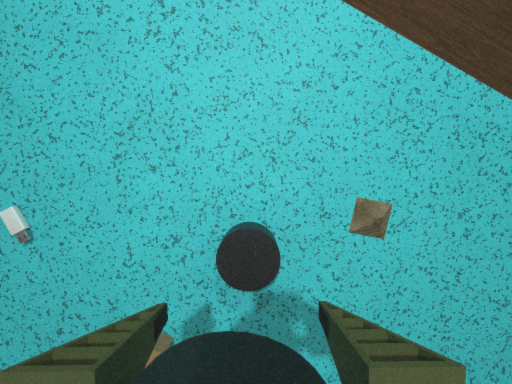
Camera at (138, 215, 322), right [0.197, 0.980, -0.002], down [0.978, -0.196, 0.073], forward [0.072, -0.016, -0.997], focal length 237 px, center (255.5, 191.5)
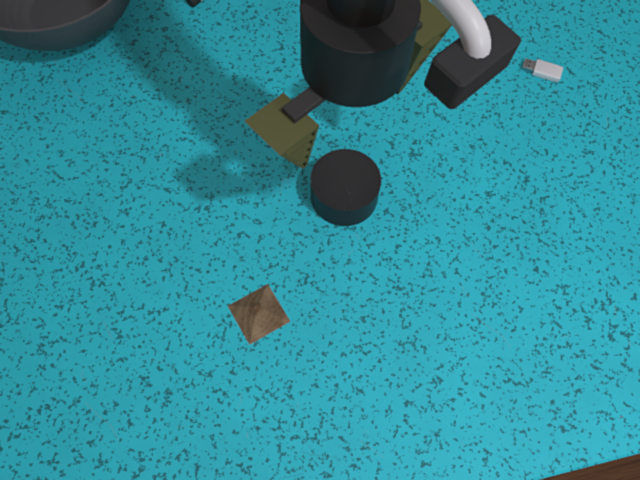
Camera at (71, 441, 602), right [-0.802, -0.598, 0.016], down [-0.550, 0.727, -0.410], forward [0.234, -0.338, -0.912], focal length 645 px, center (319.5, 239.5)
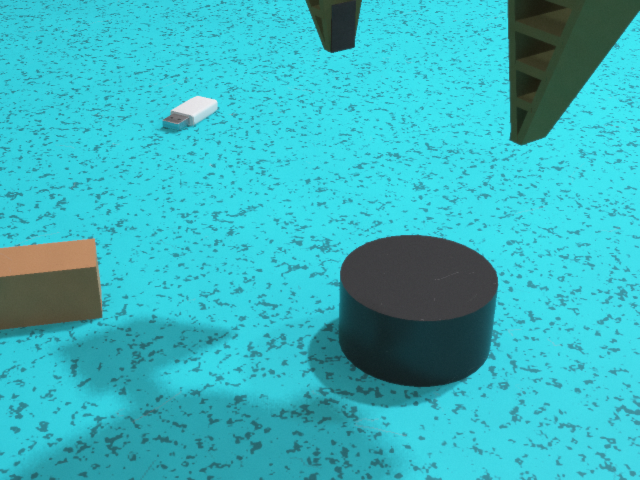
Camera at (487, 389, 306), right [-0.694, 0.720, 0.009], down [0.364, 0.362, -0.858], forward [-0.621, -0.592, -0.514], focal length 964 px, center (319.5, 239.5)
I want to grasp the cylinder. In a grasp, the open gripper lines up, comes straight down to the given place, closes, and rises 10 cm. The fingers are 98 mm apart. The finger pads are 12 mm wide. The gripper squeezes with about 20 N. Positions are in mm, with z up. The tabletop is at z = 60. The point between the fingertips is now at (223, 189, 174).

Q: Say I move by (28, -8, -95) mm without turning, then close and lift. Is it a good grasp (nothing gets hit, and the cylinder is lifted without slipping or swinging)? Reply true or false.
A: false

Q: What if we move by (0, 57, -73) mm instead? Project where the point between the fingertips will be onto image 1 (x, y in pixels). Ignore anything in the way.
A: (306, 255)

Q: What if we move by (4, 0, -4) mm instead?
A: (244, 313)
